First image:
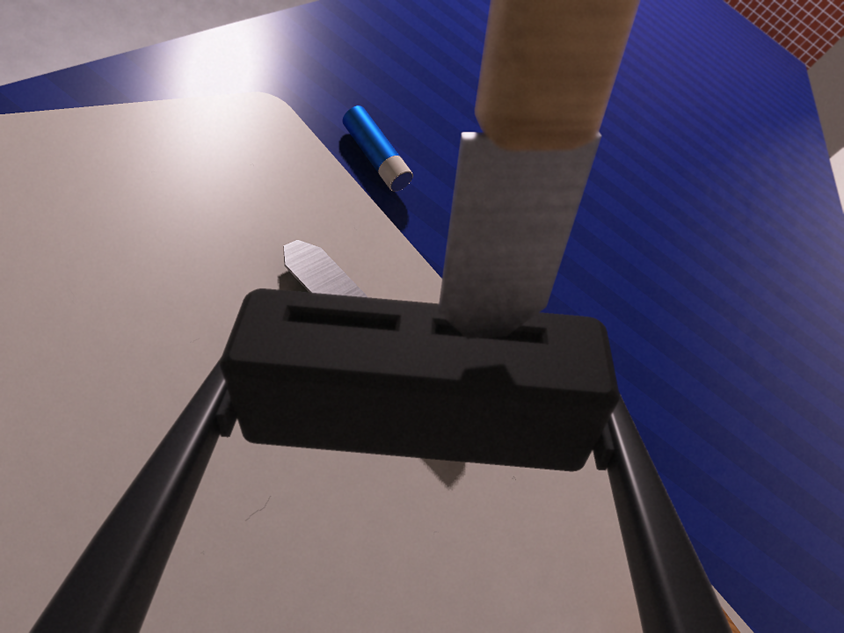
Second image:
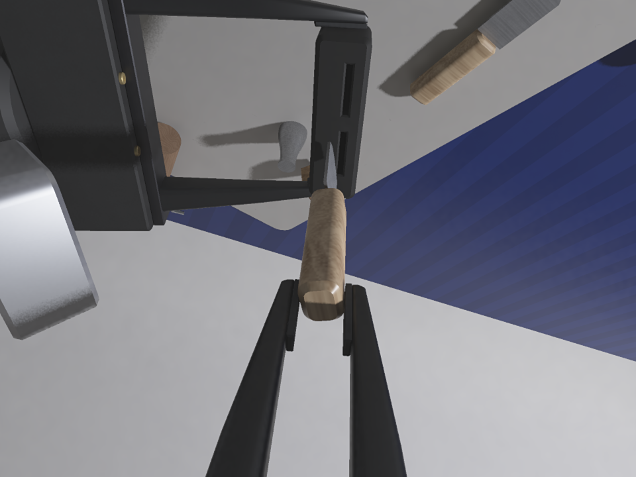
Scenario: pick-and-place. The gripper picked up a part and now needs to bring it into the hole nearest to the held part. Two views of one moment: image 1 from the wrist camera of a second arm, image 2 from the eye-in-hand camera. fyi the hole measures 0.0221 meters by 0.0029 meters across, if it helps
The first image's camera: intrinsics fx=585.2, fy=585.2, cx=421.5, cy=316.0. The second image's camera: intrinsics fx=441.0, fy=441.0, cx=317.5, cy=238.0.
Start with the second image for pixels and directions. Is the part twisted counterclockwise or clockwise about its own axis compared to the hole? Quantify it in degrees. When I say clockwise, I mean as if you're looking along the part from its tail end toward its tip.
counterclockwise, 12°

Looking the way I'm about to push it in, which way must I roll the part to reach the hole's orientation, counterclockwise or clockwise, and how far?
Clockwise, 12°.
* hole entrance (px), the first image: (489, 331)
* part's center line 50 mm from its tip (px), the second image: (328, 213)

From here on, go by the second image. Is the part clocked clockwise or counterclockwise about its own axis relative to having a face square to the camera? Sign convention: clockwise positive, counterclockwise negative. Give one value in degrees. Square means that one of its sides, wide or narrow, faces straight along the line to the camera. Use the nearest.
-13
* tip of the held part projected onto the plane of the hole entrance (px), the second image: (333, 151)
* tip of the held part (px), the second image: (333, 154)
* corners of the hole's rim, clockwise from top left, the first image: (436, 321), (543, 330), (544, 341), (435, 331)
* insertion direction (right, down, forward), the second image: [0.09, -0.59, 0.80]

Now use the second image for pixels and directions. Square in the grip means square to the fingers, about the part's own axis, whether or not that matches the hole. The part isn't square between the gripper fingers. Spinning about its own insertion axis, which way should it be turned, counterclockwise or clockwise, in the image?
clockwise

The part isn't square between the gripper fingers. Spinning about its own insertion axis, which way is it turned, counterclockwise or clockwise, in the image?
counterclockwise

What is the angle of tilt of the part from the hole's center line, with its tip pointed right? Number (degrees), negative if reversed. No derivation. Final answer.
-1
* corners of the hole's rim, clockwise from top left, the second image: (340, 132), (346, 132), (342, 175), (336, 174)
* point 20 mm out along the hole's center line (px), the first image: (505, 257)

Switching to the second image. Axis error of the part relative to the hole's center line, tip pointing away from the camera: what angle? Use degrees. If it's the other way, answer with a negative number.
-1
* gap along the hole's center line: 2.9 mm
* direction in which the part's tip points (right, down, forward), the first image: [-0.07, 0.69, 0.72]
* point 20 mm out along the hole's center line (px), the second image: (339, 174)

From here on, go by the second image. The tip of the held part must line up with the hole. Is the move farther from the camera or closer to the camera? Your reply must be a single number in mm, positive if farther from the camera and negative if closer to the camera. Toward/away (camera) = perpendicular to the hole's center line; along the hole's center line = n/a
1.0

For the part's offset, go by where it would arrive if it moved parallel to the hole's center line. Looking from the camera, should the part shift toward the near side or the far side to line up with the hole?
Far side
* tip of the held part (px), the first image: (486, 336)
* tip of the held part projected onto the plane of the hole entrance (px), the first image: (484, 345)
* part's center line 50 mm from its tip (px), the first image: (543, 88)
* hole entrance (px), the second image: (341, 154)

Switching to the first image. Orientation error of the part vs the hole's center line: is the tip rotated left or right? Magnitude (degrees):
left, 1°

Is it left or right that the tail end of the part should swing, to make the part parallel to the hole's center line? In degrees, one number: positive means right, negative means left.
-1

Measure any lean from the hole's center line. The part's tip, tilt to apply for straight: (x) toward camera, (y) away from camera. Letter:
y

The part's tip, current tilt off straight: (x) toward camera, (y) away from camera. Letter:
x
